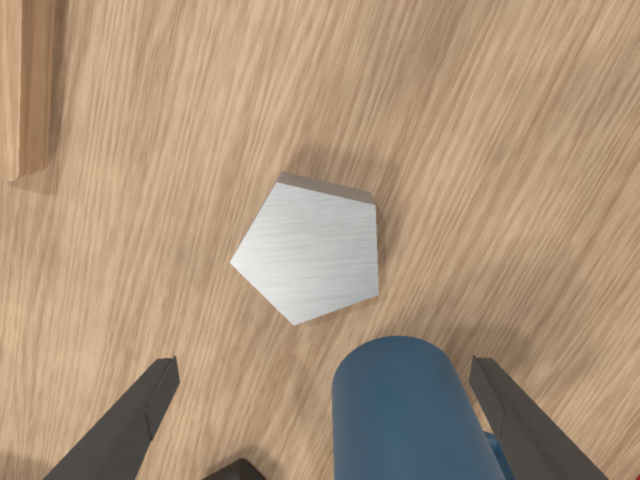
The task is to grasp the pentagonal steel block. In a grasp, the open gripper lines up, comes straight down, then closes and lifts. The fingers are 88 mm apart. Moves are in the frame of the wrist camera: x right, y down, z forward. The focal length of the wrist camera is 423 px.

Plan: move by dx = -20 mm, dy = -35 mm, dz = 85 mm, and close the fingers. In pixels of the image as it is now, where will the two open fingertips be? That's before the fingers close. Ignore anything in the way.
(194, 248) and (369, 247)

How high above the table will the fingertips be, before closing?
13 mm

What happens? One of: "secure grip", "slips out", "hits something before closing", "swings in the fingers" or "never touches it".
hits something before closing
